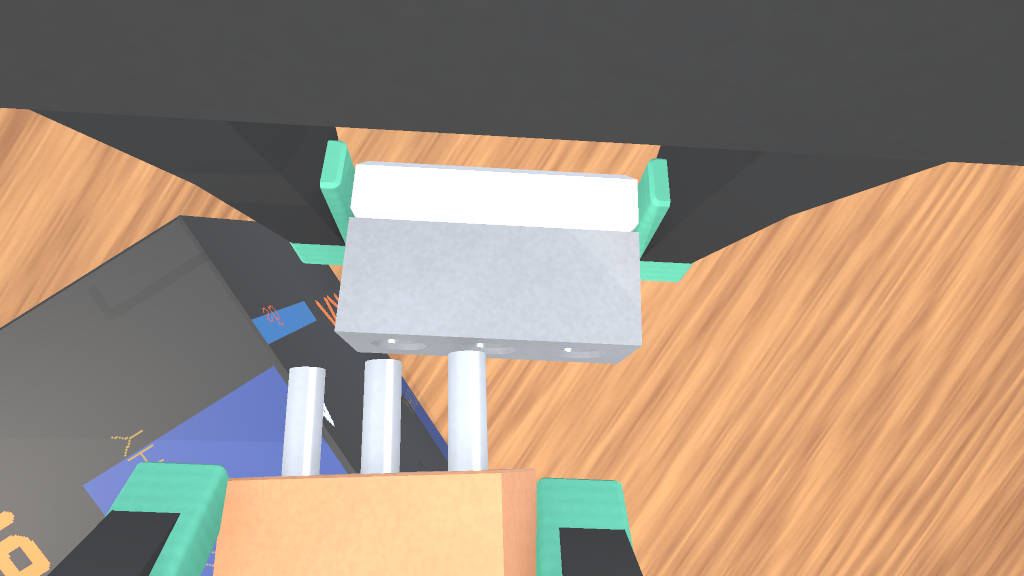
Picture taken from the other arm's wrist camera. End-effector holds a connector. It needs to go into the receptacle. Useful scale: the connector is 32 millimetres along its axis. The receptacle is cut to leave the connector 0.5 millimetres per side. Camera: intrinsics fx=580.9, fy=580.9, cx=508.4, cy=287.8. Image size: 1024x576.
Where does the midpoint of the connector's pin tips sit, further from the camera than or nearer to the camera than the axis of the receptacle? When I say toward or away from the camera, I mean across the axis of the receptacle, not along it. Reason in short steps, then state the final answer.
Leading end at [383, 362], receptacle at [488, 349]
Gap along the axis ≈ 2.3 mm
Pushed straight in, it lands at [385, 345]
Its miss has a component of 2.6 px further from the camera
Scale that way ≈ 1.41 px/mm
Offset = 2.6 / 1.41 = 1.8 mm
Answer: Further
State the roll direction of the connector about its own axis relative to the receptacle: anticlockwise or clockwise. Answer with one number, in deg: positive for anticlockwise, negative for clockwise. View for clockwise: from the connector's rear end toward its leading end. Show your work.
Across its leading end, its midline runs from [294, 370] to [482, 352]
Matched to the receptacle, that would run from [275, 364] to [490, 359]
So it's rolled about 21° anticlockwise
Answer: 21
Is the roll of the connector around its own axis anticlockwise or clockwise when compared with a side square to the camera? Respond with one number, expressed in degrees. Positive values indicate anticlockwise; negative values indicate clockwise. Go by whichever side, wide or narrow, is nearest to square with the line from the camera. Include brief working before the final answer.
Across its leading end, its midline runs from [294, 370] to [482, 352]
Square to the camera, that would run from [270, 361] to [488, 362]
So it's rolled about 31° anticlockwise
Answer: 31
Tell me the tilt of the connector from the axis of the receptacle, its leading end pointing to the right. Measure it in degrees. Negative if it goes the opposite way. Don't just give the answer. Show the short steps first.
Leading end at [383, 362]
20 mm back along its center line: [378, 523]
If it were straight, that would be at [367, 523]
The difference has a component of 11.6 px to the right
At about 8.28 px/mm, that's 11.6 / 8.28 = 1.4 mm
Its rear end leans asin(1.4 / 20) = 4° that way, so its leading end points to the left
Answer: -4
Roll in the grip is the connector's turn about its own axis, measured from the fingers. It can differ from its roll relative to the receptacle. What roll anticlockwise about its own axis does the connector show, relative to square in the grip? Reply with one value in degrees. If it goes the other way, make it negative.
21
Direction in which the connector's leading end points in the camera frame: [-0.03, -0.96, 0.29]
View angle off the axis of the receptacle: 79 deg
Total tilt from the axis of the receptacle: 4 deg
